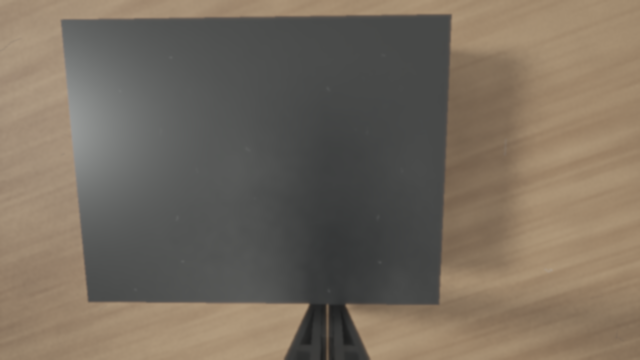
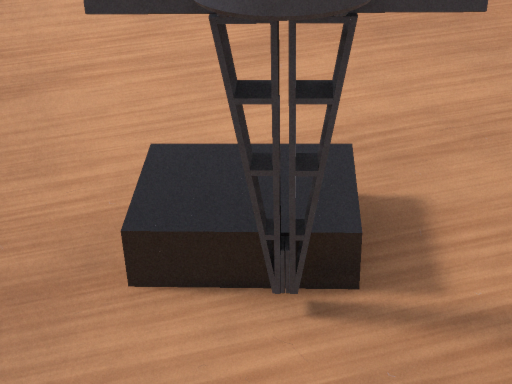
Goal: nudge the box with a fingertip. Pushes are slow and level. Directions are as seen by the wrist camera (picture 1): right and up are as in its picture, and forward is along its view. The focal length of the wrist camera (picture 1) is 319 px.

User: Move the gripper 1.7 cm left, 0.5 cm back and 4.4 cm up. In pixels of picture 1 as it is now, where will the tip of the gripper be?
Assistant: [272, 179]

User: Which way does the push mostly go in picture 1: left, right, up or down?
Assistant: up

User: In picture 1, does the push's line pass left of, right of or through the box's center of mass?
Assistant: Through it

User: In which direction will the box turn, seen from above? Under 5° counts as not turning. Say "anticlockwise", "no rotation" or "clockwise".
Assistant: no rotation
